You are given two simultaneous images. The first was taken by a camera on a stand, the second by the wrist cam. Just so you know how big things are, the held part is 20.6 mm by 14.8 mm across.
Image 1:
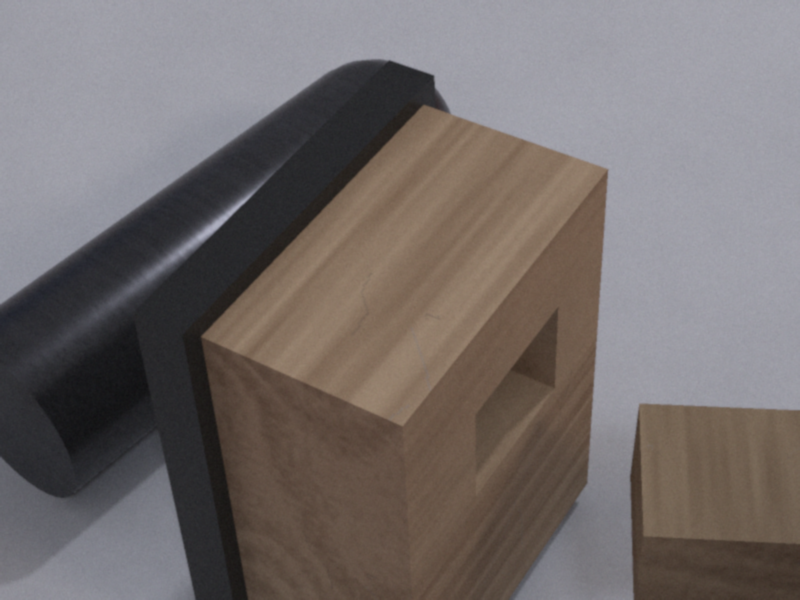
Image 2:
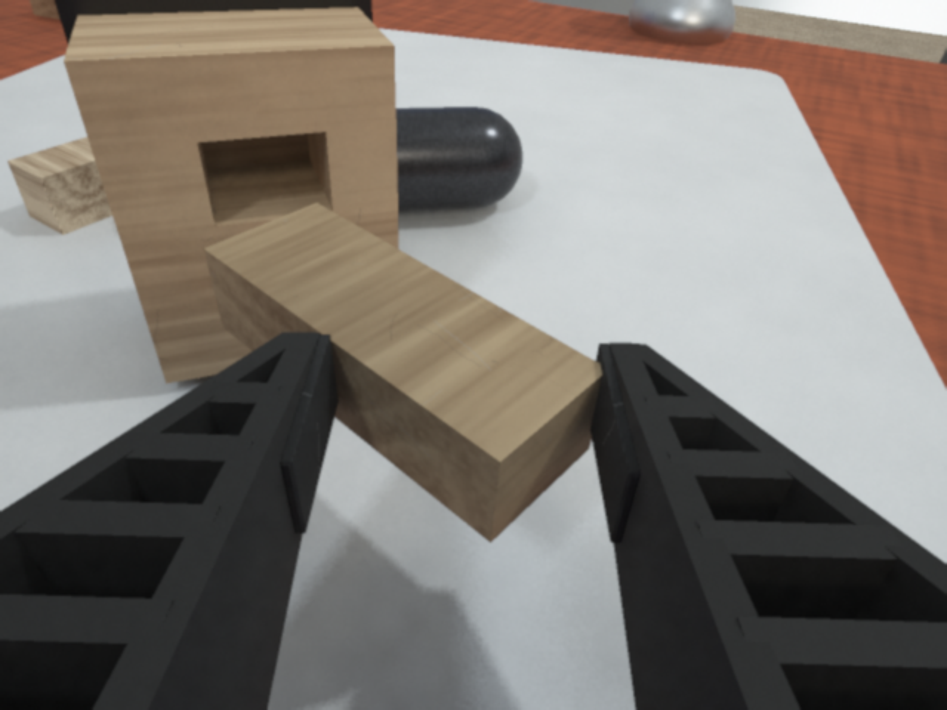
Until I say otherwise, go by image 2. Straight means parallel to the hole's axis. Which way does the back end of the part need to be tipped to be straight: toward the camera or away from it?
The back end needs to be tipped toward the camera.
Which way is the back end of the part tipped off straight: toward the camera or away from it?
The back end is tipped away from the camera.
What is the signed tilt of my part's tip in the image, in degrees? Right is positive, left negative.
-27°
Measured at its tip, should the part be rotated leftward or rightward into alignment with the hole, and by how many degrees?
Rightward, 27°
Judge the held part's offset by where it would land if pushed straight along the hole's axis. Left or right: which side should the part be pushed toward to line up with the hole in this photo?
right
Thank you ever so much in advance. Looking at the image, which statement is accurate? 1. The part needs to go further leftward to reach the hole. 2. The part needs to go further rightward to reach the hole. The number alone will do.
2
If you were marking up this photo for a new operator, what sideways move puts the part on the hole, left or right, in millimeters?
Right, 3.7 mm
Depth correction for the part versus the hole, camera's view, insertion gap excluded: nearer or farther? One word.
nearer
